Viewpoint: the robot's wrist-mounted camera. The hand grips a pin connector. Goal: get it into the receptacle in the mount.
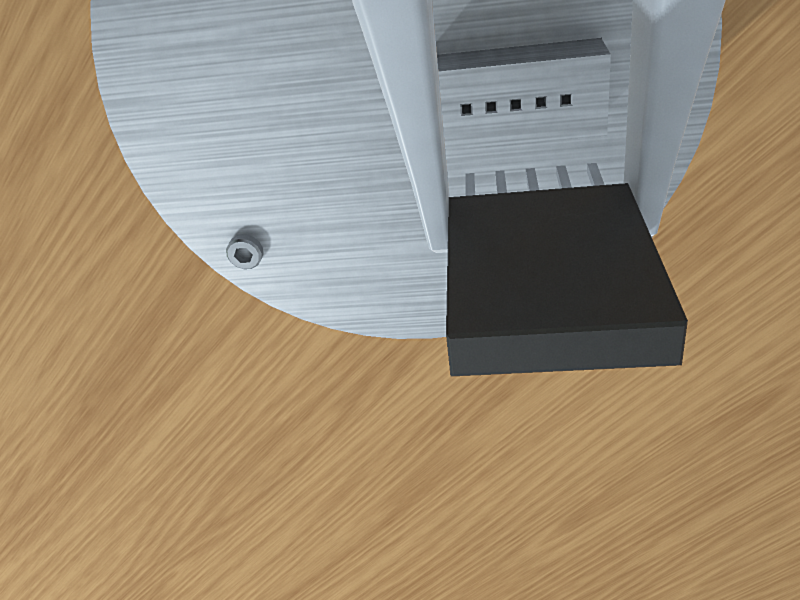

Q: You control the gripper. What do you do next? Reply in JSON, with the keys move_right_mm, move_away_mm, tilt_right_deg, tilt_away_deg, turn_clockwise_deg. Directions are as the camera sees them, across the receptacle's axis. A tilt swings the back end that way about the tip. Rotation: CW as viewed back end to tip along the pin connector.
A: {"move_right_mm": -0.1, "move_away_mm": 0.0, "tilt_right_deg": 0, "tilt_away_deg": 0, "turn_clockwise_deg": 0}
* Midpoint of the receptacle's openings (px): (516, 104)
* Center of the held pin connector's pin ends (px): (530, 172)
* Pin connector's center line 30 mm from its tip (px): (560, 329)
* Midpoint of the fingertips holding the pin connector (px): (538, 232)
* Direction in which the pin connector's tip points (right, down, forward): [0.06, -0.58, 0.82]

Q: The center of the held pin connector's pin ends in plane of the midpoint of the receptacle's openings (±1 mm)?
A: No
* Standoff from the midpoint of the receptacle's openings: 22.3 mm
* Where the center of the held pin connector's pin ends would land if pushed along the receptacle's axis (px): (517, 104)
